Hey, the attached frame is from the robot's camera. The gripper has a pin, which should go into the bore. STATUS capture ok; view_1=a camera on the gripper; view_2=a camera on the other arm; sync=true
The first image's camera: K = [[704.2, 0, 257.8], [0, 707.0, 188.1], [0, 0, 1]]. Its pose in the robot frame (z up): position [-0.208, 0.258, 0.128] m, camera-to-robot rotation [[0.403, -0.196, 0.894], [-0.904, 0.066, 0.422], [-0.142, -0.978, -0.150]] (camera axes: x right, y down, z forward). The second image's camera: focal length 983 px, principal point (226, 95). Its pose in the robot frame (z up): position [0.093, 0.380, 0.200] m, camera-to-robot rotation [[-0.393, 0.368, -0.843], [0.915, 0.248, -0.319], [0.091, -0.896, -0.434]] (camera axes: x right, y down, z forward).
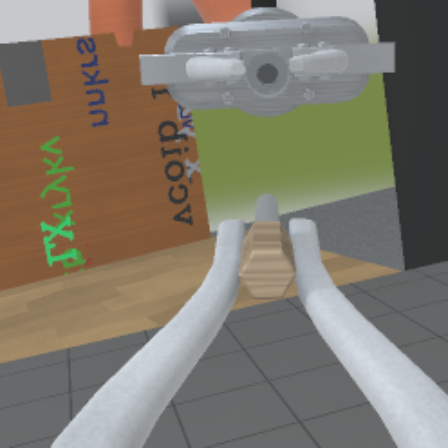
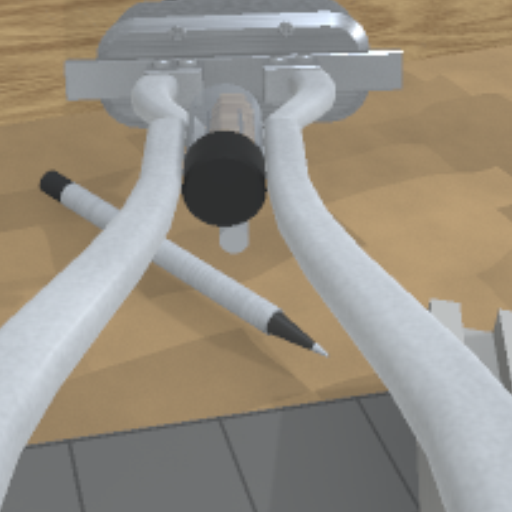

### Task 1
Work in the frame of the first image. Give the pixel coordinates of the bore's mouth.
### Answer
(267, 74)

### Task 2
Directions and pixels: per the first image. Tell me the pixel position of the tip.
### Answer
(267, 204)

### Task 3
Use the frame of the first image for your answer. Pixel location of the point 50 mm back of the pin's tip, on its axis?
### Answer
(267, 261)

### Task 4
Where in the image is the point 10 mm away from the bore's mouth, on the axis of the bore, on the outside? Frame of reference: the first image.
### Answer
(267, 75)

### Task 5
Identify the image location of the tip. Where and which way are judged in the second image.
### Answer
(234, 240)

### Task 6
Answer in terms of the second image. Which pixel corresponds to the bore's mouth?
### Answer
(224, 117)

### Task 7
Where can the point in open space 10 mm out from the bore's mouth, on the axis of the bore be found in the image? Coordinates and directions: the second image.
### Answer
(224, 91)

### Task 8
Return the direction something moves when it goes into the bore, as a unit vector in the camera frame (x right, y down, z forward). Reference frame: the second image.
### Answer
[0.00, 0.41, -0.91]

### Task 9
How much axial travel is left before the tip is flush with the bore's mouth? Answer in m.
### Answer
0.0132 m

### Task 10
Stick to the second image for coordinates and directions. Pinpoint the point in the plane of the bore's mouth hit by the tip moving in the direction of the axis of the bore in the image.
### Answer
(234, 282)

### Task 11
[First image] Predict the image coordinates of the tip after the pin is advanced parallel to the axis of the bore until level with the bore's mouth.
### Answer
(266, 194)

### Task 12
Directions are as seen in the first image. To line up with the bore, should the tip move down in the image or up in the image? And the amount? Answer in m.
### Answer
up, 0.0315 m

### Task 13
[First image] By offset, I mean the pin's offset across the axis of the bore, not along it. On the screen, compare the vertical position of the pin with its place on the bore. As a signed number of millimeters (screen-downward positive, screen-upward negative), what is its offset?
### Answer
+31.5 mm
